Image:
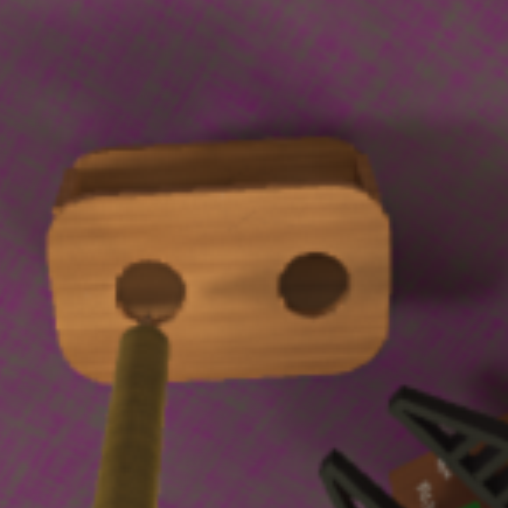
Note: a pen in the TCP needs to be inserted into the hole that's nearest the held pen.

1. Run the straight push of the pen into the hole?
Yes. It's lined up and straight, so guide it straight in.
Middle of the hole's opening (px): (150, 293)
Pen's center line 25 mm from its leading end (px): (141, 375)
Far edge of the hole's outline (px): (147, 325)
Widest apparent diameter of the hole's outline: 71 px
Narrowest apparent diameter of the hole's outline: 64 px
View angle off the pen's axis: 26.8 degrees
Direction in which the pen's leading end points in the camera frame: [-0.02, -0.49, 0.87]
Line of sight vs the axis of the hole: 25.6 degrees
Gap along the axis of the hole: 9.9 mm
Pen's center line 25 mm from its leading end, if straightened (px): (141, 374)
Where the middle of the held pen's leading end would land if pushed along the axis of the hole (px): (150, 295)
